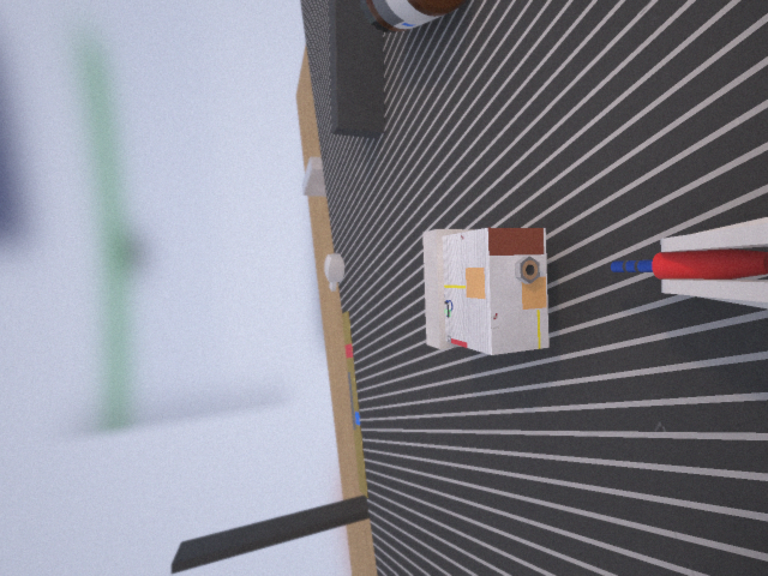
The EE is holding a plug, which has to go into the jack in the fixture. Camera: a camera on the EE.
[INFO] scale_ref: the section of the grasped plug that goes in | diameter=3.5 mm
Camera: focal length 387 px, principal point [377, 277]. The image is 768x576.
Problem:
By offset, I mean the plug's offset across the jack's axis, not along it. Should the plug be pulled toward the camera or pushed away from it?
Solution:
pulled

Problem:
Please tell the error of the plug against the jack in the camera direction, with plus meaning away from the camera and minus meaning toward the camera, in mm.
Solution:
+9.1 mm
